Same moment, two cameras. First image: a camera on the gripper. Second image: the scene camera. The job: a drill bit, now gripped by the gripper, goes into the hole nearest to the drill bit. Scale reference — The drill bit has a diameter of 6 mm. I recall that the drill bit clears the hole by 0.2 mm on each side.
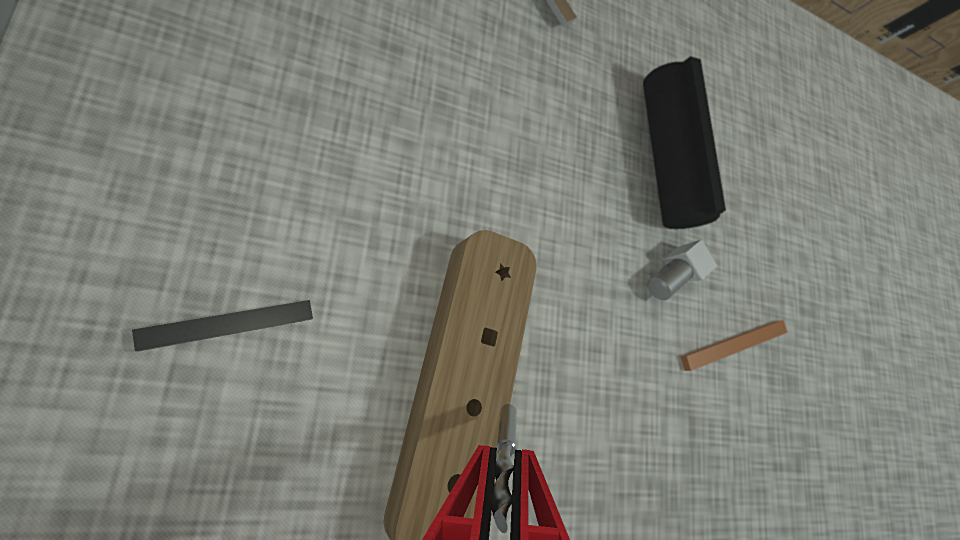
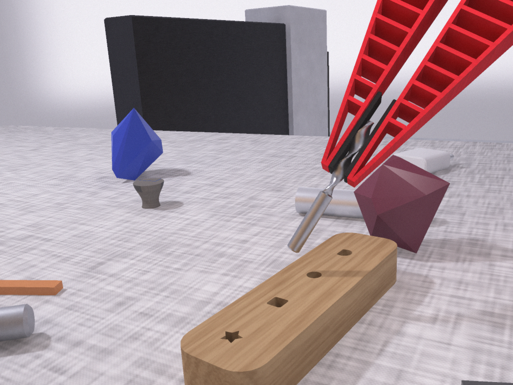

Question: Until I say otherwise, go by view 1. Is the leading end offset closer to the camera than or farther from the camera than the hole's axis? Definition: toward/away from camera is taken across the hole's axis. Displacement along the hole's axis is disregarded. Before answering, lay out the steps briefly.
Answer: View 1: leading end at x=508, y=411, hole at x=474, y=407
View 2: leading end at x=292, y=249, hole at x=314, y=274
Let g be the gap along the axis, d the offset away from view 1's camera, and s the offset downward in view 1
s ≈ -0.8 mm
In view 1 it looks 12.7 mm out along the axis: 0.4 g + 0.92 d = 12.7
In view 2 it looks 10.5 mm out along the axis: 0.9 g + 0.19 d + 0.38 s = 10.5
Solving: g = 10.0 mm, d = 9.5 mm
Answer: Farther
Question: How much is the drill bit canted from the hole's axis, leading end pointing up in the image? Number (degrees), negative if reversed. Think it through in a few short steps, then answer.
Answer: Leading end at x=508, y=411
50 mm back along its center line: x=503, y=491
If it were straight, that would be at x=592, y=424
The difference has a component of 80.6 px down in the image
At about 3.96 px/mm, that's 80.6 / 3.96 = 20.4 mm
Its tail end leans asin(20.4 / 50) = 24° that way, so its leading end points up in the image
Answer: +24
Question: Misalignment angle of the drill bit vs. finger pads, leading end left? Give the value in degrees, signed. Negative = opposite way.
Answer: 0
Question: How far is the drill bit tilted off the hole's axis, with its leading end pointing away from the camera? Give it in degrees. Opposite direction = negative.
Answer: +26
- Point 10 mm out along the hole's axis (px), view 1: x=485, y=409
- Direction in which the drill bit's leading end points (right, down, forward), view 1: [0.09, -0.13, 0.99]
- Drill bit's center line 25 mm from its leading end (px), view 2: x=323, y=199
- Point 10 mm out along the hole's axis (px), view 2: x=313, y=252
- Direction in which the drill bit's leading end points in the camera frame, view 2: [-0.51, 0.85, 0.10]
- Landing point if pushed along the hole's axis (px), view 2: x=293, y=271
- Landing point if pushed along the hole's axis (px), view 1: x=497, y=409
